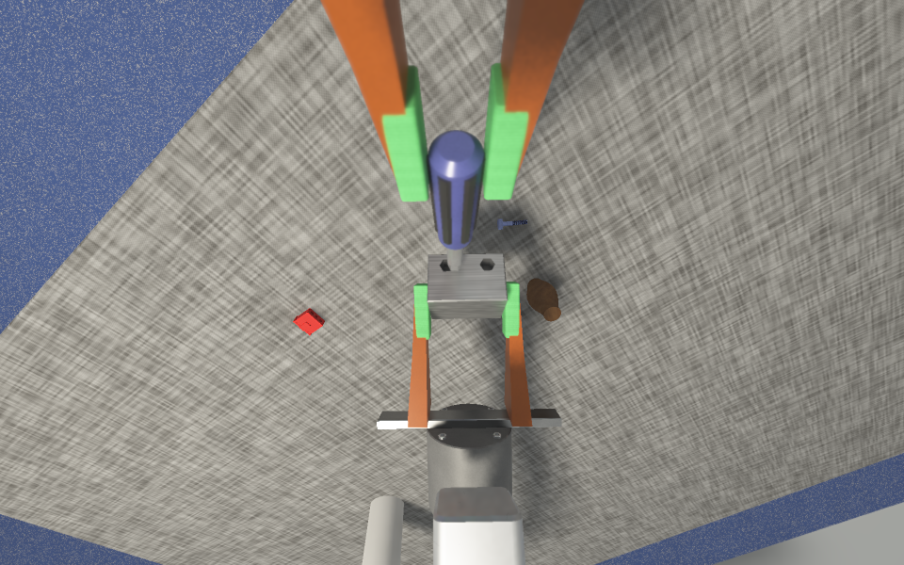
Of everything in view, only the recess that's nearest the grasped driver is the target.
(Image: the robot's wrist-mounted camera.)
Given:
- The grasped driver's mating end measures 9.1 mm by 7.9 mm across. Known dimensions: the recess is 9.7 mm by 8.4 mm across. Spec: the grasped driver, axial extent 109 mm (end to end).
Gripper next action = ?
Tilt the grasped driver's rear end 7.6° to the far side, pivoting on its leading end. Turn it 5.1° counterclockwise, as seen from its rear end. Shift the grasped driver 4.8 mm left. Then slide it straight in.
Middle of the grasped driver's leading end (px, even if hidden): [454, 265]
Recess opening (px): [447, 265]
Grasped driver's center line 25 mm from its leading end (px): [455, 250]
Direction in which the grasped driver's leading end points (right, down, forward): [0.01, 0.26, 0.96]
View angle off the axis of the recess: 26.0°
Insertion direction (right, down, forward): [0.02, 0.39, 0.92]
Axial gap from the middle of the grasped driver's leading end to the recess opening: 0.6 mm
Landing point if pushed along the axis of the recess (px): [454, 265]
